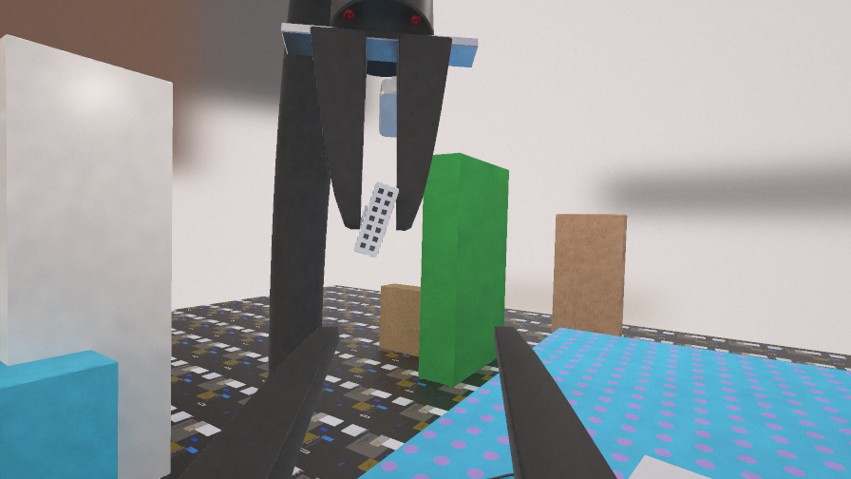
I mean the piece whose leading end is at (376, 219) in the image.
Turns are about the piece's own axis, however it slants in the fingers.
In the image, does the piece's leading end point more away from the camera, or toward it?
Toward

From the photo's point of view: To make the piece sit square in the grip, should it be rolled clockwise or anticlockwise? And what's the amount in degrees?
17° anticlockwise

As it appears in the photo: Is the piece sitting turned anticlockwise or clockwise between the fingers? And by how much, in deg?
17° clockwise
